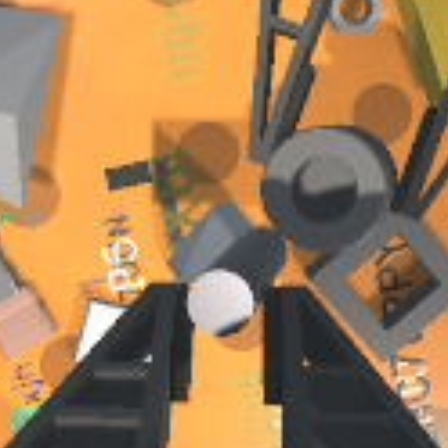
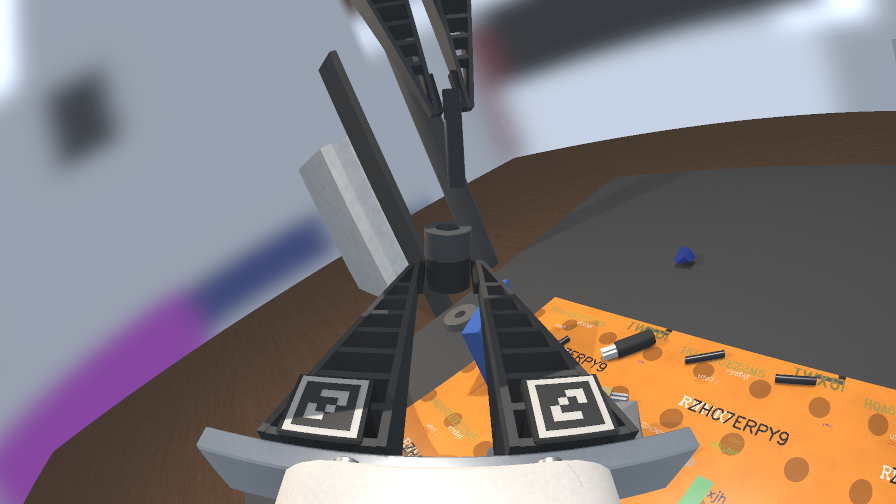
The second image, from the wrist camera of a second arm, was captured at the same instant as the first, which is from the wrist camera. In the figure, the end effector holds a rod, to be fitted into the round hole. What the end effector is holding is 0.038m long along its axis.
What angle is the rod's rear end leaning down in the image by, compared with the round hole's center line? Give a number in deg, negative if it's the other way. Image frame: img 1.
2
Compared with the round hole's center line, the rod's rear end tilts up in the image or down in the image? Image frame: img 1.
down
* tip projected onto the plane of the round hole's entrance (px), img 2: (456, 220)
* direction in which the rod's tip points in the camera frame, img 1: [0.11, -0.16, 0.98]
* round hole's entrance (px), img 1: (323, 189)
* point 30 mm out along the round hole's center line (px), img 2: (447, 147)
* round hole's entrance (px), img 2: (447, 227)
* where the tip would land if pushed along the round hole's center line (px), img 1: (278, 241)
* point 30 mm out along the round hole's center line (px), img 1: (292, 205)
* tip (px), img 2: (457, 186)
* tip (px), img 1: (261, 252)
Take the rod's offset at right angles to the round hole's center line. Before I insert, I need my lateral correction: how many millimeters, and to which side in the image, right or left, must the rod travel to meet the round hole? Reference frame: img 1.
6.4 mm, right
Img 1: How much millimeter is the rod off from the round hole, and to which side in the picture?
6.4 mm to the left
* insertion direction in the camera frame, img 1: [0.17, -0.13, 0.98]
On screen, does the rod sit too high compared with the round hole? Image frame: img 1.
No
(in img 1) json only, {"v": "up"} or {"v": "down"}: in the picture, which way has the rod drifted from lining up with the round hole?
{"v": "down"}
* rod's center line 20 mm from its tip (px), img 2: (453, 135)
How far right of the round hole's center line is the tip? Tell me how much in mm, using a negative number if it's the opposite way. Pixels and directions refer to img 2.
3.5
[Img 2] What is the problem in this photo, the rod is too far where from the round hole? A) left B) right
B
